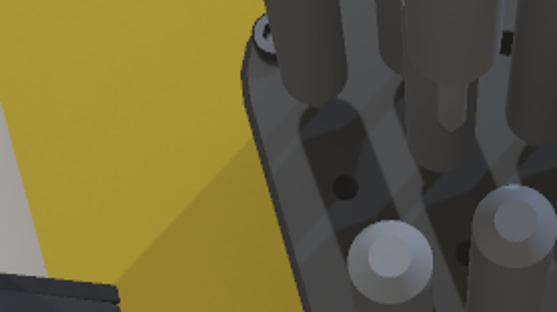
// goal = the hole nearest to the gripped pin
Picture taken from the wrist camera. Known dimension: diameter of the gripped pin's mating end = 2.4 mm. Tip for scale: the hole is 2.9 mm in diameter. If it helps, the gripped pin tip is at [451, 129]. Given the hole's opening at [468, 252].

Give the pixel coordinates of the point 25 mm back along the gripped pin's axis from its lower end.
[454, 13]
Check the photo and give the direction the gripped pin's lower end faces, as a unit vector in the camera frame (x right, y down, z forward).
[0.01, 0.13, 0.99]
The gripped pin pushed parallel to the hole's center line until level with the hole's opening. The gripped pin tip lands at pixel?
[447, 262]
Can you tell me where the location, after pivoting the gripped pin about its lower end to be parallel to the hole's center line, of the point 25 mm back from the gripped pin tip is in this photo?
[454, 16]
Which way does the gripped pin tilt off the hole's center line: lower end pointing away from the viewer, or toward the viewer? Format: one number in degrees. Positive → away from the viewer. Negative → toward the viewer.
-0.6
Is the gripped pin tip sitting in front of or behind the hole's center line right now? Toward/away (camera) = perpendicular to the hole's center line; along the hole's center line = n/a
in front
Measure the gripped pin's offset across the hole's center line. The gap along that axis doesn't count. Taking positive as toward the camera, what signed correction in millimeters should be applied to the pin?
-1.2 mm
